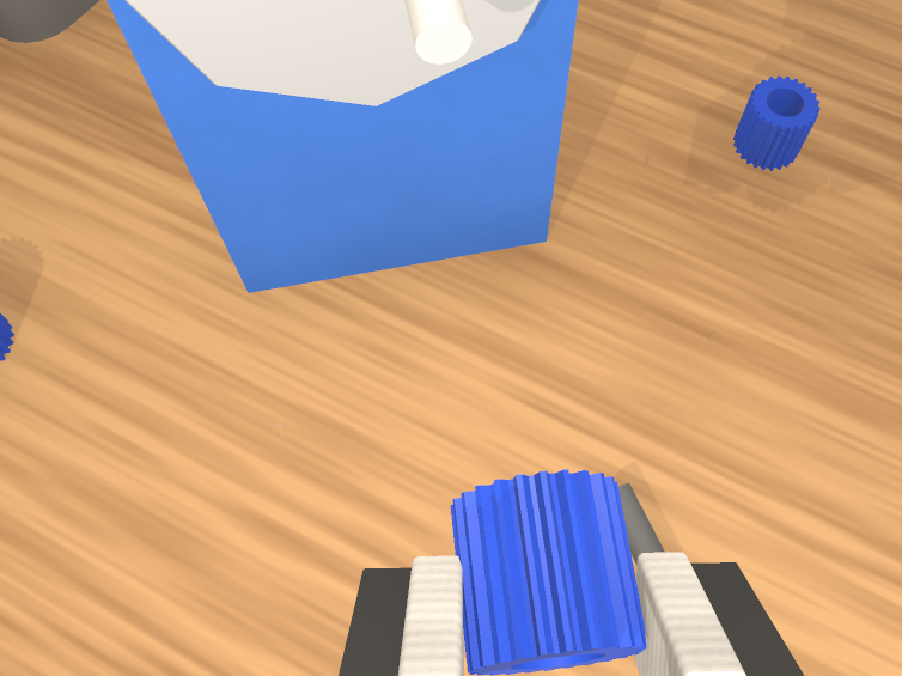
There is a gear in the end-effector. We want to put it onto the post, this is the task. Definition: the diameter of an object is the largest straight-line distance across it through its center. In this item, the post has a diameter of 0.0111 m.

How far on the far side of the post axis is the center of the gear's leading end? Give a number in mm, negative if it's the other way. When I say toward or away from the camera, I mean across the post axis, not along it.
2.3
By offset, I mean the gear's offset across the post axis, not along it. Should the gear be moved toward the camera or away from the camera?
toward the camera
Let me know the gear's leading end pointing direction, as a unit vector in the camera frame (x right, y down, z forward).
[-0.12, -0.90, 0.41]
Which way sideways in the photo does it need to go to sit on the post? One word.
right
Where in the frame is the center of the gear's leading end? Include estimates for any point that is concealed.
(534, 497)
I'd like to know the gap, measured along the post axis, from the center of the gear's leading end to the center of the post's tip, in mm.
90.6
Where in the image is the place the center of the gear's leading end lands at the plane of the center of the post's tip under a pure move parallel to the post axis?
(429, 55)
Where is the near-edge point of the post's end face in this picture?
(438, 20)
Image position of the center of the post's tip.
(443, 42)
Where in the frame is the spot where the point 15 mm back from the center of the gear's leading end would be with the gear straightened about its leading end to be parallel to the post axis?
(557, 595)
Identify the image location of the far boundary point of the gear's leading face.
(539, 515)
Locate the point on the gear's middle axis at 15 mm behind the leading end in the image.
(548, 597)
